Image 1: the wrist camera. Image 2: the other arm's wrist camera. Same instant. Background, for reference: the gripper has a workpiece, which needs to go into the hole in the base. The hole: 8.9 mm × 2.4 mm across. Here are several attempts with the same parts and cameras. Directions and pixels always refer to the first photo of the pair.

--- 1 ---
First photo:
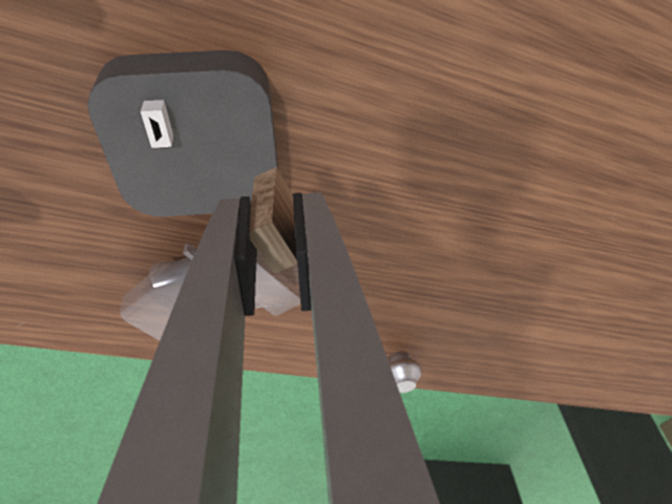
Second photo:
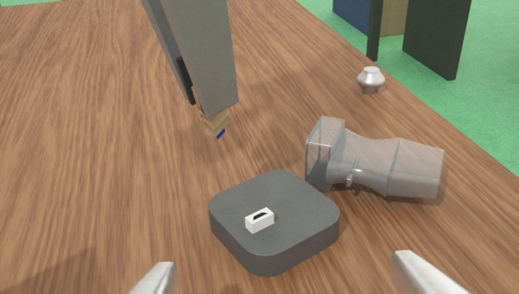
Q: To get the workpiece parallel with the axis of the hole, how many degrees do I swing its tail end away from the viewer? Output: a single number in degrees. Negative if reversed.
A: 10
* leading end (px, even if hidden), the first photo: (277, 182)
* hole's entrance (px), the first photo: (156, 129)
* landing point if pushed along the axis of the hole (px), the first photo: (275, 129)

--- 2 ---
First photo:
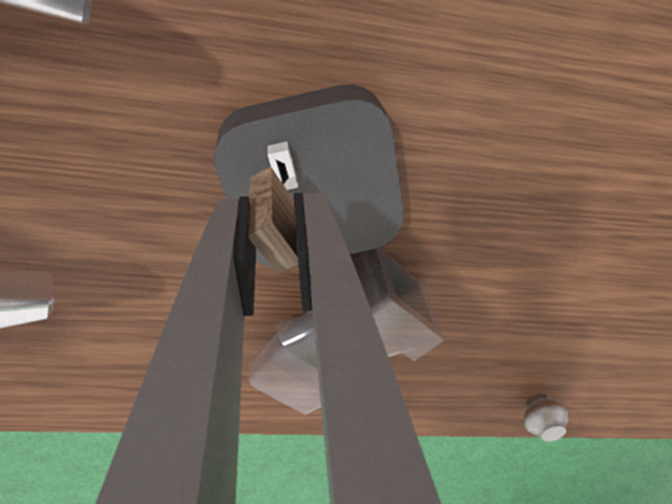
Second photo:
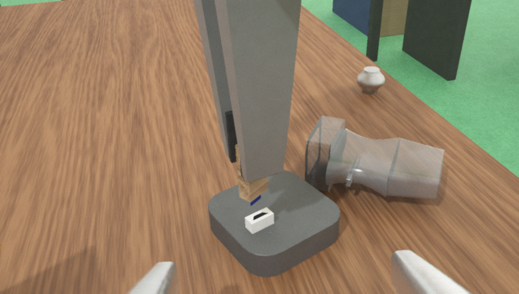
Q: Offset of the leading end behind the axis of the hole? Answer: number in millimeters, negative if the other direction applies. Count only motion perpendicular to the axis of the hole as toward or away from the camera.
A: -3.0
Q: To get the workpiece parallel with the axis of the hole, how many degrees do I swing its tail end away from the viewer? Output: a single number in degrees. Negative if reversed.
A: 0
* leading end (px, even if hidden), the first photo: (273, 181)
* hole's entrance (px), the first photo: (283, 171)
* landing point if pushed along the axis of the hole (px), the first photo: (272, 162)

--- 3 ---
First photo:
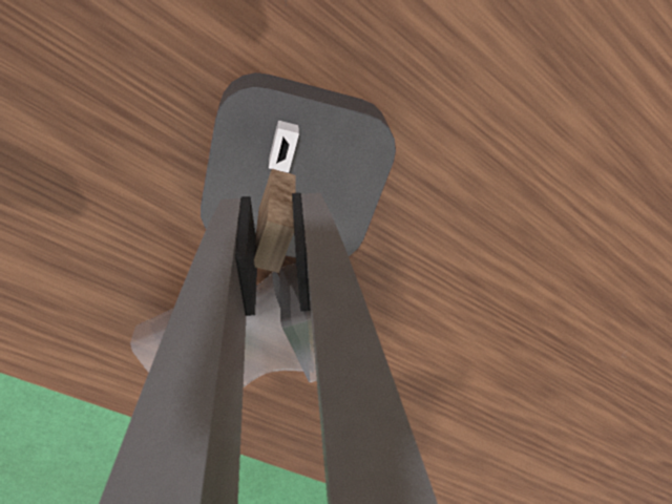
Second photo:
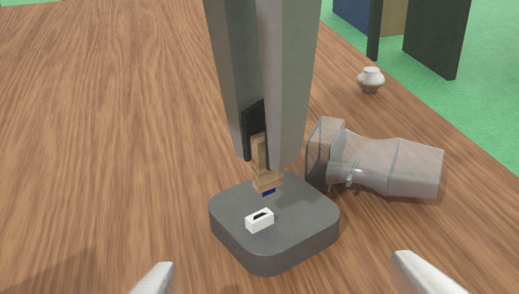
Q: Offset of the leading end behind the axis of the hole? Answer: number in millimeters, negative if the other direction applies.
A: 4.6
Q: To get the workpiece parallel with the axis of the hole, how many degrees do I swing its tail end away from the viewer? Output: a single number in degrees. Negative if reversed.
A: 1
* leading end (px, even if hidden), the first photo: (277, 183)
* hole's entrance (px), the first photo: (283, 151)
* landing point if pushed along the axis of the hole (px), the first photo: (277, 165)

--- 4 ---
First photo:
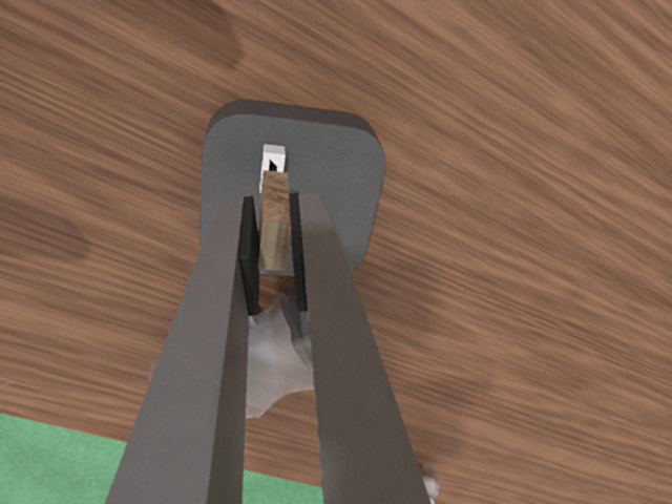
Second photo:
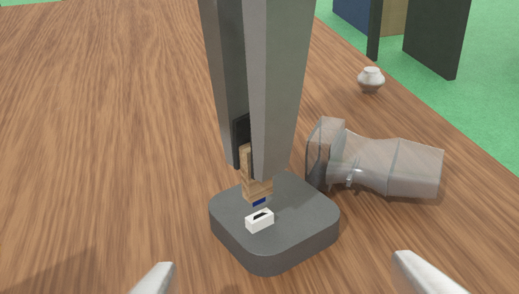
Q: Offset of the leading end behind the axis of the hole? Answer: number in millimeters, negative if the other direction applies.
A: -0.3
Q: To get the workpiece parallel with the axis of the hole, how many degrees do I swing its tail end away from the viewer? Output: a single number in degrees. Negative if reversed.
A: 0
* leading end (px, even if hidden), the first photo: (272, 184)
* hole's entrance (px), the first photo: (272, 173)
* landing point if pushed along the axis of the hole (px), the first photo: (272, 172)

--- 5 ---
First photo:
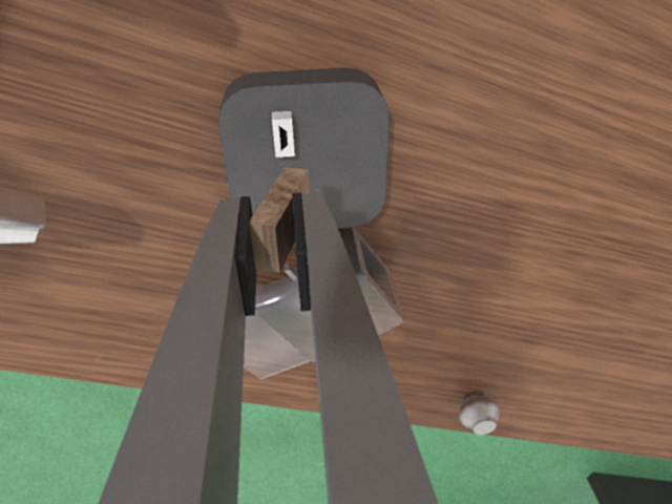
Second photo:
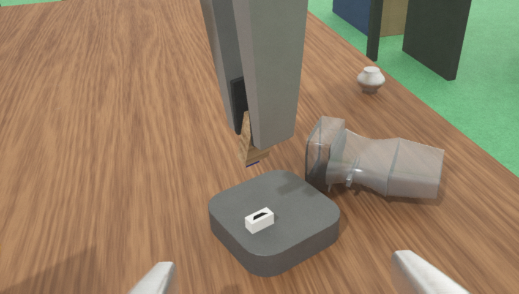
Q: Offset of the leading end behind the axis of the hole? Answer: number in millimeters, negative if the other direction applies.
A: 0.3
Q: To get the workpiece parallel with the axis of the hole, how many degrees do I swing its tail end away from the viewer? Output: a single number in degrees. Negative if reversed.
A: 0
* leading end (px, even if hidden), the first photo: (303, 180)
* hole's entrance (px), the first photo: (283, 138)
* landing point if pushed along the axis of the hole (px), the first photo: (298, 138)
